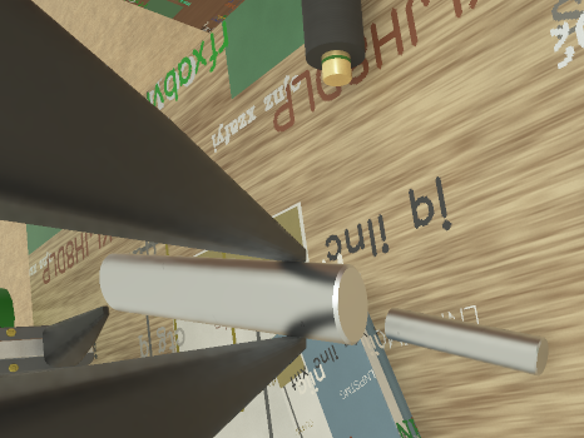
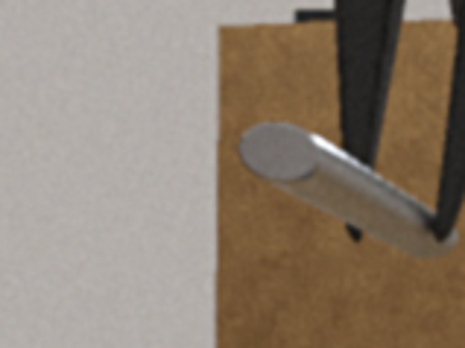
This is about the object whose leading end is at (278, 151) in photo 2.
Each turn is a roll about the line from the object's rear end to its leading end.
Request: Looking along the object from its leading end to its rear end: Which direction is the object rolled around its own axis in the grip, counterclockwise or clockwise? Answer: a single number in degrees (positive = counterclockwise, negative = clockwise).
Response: -15
